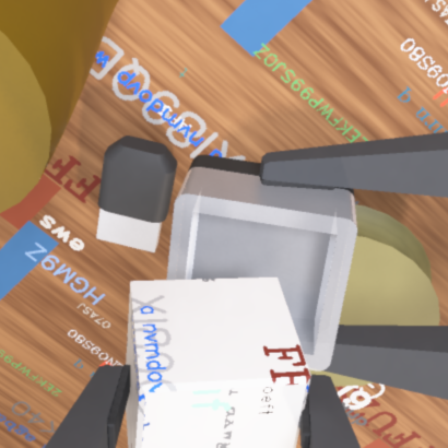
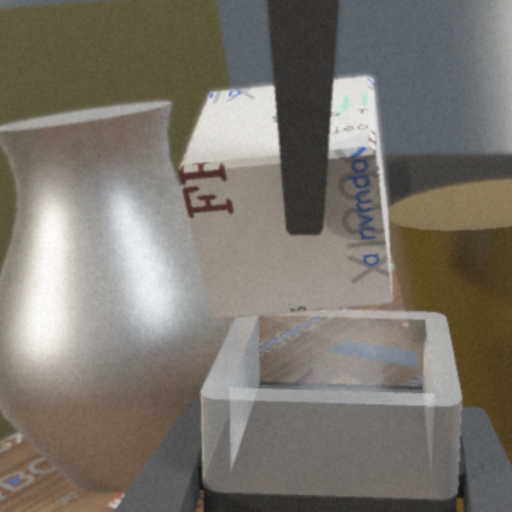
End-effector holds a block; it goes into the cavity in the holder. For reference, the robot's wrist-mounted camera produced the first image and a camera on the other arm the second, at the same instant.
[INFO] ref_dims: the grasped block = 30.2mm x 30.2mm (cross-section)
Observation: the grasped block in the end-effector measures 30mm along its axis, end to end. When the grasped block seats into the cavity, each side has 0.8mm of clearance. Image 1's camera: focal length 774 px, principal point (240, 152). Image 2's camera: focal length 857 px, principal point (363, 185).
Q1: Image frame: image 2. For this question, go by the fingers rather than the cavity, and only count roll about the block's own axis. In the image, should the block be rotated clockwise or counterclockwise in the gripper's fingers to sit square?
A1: counterclockwise

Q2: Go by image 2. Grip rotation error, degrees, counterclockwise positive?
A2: -5°

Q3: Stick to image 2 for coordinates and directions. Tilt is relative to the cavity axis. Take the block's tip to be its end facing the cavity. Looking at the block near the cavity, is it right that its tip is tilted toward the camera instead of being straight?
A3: No

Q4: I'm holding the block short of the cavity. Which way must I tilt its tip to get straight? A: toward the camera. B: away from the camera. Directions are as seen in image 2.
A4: A

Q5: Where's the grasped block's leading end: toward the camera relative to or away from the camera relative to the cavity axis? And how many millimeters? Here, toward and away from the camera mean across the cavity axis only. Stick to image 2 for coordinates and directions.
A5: Away, 10.9 mm

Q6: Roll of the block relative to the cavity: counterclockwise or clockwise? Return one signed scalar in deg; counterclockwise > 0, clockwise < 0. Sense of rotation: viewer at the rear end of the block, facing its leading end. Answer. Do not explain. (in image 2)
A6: 1

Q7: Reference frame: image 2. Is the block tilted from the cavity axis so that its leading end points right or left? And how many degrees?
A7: Right, 8°

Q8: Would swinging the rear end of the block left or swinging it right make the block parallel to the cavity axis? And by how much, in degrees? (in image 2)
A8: Right, 8°
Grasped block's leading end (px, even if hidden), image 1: (198, 332)
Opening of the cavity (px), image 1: (255, 285)
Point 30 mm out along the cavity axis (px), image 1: (241, 368)
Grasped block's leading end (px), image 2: (307, 263)
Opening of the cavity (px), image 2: (337, 350)
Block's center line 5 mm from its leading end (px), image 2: (303, 240)
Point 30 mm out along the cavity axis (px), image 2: (339, 180)
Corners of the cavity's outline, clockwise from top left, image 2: (259, 314), (425, 319), (434, 393), (229, 387)
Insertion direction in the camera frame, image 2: [-0.02, 0.98, 0.21]
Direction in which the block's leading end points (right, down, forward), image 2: [0.11, 0.87, 0.48]
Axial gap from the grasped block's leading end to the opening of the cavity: 12.1 mm
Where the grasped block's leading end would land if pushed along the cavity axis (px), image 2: (307, 326)
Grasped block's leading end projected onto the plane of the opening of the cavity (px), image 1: (206, 301)

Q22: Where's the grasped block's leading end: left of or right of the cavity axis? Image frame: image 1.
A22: Left

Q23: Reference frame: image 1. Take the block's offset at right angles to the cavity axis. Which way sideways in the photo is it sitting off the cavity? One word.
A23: left
